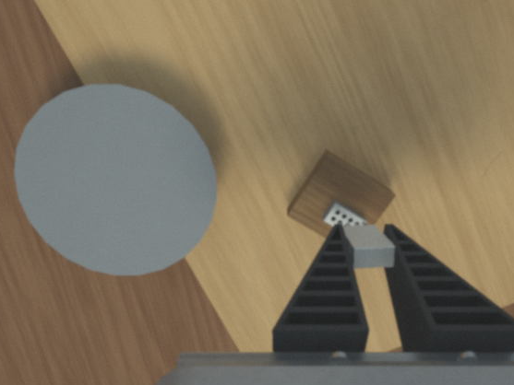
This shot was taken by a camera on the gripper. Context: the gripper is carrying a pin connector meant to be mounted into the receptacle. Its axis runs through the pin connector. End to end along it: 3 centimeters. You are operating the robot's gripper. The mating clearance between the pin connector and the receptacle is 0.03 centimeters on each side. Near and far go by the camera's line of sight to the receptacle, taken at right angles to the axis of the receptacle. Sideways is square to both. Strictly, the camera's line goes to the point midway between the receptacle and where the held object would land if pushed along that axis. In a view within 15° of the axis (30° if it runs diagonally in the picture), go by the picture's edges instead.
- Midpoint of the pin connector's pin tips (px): [351, 227]
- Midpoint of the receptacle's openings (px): [345, 221]
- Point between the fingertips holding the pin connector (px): [361, 237]
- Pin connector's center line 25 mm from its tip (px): [370, 252]
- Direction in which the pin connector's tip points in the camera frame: [-0.11, -0.22, 0.97]
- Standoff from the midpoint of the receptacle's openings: 7.2 mm
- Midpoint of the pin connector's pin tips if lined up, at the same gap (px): [348, 228]
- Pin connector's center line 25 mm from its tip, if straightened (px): [363, 254]
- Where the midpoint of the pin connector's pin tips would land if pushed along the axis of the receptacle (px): [348, 220]

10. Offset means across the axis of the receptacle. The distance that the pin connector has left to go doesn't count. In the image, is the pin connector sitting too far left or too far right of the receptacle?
Right

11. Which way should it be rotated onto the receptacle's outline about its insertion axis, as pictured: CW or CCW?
CW

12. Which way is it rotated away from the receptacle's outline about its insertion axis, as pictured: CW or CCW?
CCW
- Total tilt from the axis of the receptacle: 6°
